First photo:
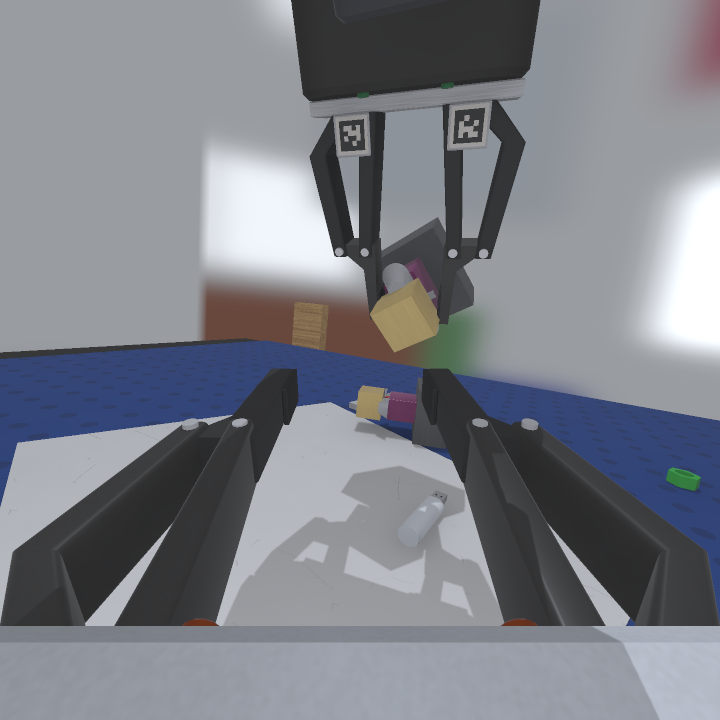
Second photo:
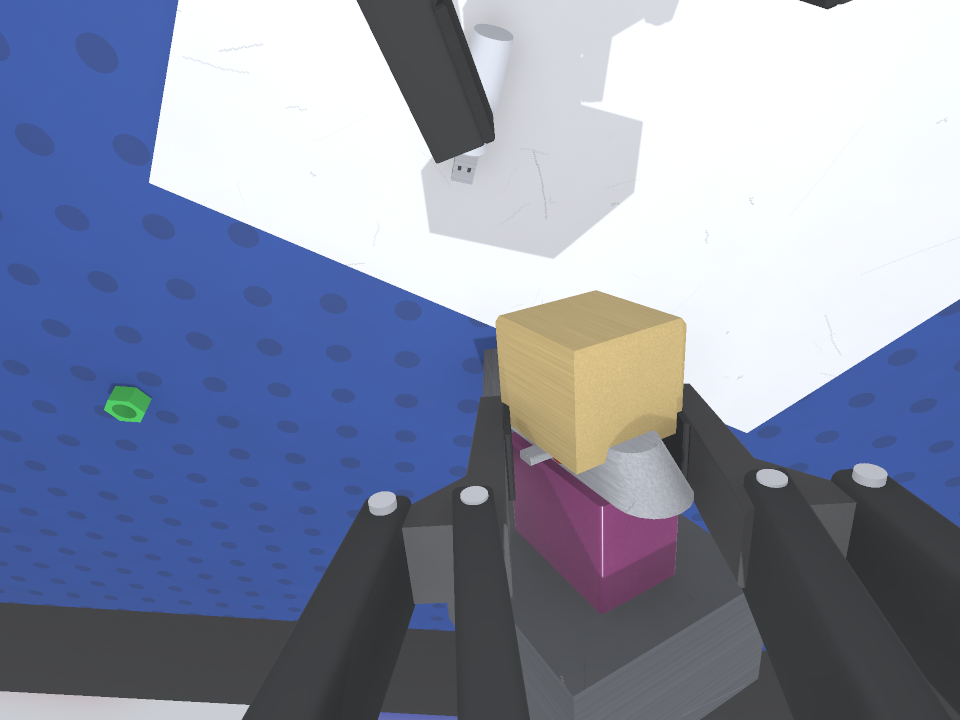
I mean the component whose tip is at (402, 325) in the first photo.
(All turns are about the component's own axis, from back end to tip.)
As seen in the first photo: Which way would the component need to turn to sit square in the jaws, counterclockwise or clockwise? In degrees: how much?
30.2° clockwise
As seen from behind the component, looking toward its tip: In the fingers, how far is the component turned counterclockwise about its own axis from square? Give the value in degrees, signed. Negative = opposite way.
-30.2
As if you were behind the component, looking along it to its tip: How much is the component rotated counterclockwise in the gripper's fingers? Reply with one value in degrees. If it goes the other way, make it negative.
-30.2
